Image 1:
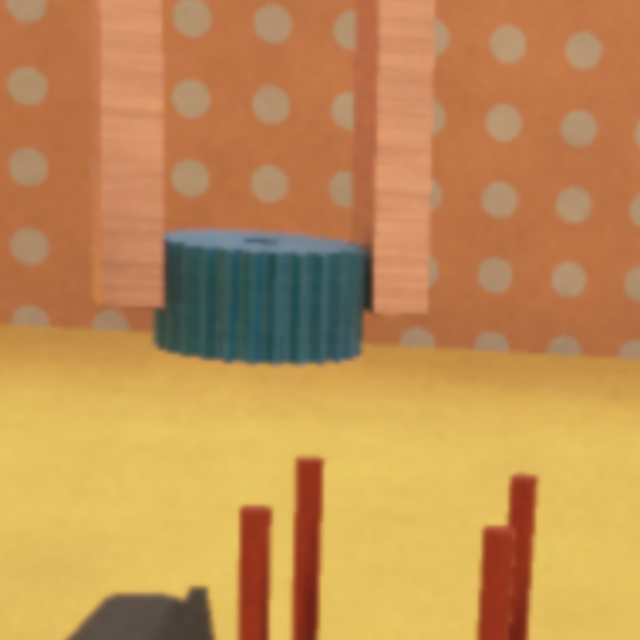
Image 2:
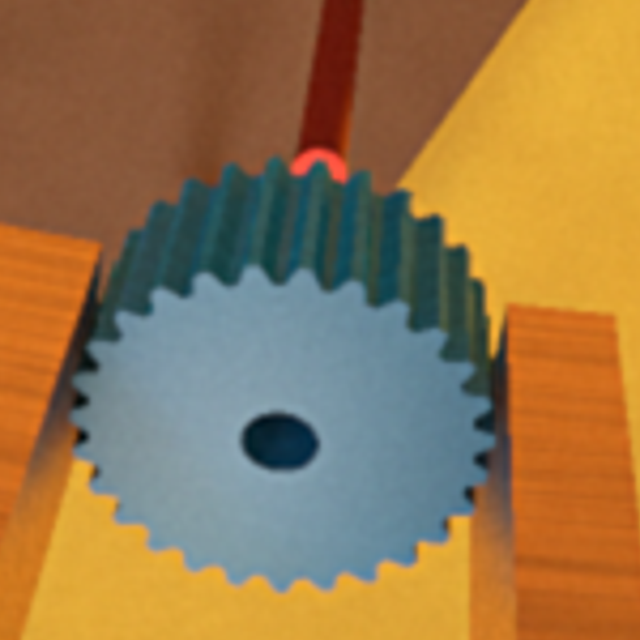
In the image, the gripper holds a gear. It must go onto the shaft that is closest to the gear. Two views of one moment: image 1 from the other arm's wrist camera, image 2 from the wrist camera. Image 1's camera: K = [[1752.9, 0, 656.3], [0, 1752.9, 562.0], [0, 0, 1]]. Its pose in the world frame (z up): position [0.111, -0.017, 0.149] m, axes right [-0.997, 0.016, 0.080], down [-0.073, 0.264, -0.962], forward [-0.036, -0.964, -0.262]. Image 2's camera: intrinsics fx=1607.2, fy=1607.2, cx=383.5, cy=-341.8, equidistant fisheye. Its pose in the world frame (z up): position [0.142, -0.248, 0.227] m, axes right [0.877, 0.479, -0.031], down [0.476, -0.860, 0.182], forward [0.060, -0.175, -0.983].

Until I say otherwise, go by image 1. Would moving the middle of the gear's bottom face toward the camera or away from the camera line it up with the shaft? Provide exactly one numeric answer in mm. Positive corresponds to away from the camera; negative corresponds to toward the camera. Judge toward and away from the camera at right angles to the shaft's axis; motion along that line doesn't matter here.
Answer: -0.3
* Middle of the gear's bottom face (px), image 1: [259, 348]
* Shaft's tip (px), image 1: [255, 508]
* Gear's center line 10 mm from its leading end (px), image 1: [260, 292]
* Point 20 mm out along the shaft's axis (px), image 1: [257, 401]
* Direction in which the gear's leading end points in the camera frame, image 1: [-0.08, 0.96, 0.26]
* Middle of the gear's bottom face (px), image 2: [297, 321]
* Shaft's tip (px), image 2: [319, 173]
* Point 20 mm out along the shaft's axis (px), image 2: [305, 267]
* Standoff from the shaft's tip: 29.5 mm
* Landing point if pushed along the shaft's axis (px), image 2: [318, 175]
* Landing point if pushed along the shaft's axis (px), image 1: [256, 508]
